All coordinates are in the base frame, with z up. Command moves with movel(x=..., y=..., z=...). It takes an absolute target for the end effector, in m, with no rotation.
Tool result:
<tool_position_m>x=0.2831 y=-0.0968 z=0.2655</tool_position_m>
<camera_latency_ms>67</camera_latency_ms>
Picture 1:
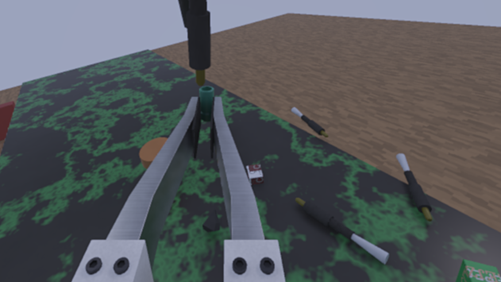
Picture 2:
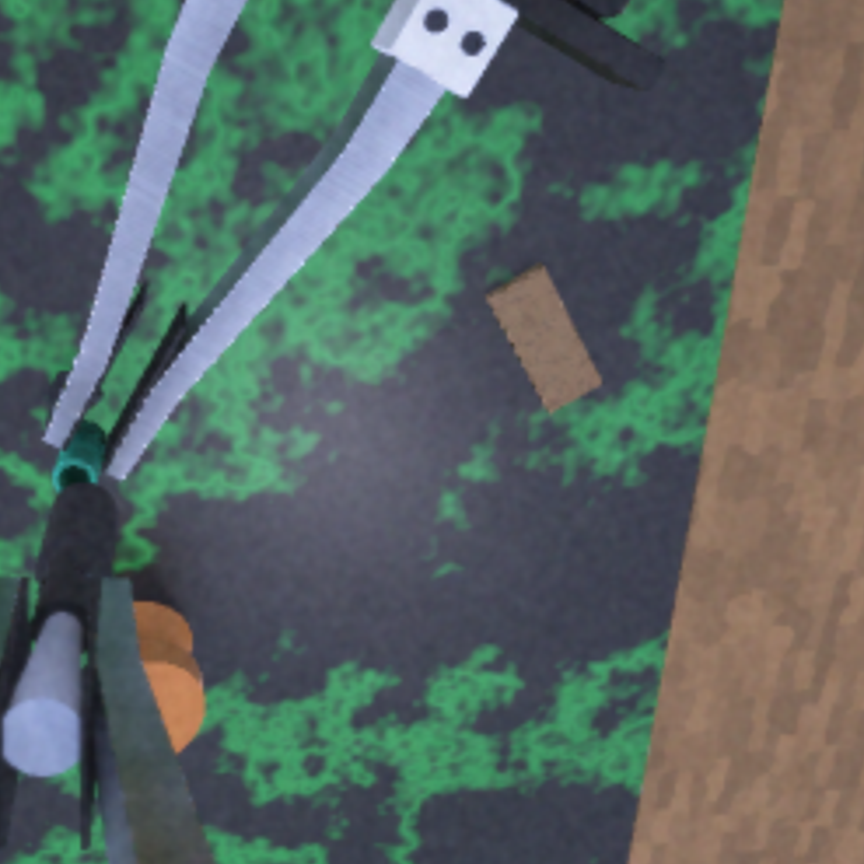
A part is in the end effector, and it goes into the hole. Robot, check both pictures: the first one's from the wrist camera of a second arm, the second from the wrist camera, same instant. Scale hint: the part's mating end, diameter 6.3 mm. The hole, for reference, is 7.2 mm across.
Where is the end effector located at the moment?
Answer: x=0.2831 y=-0.0968 z=0.2655
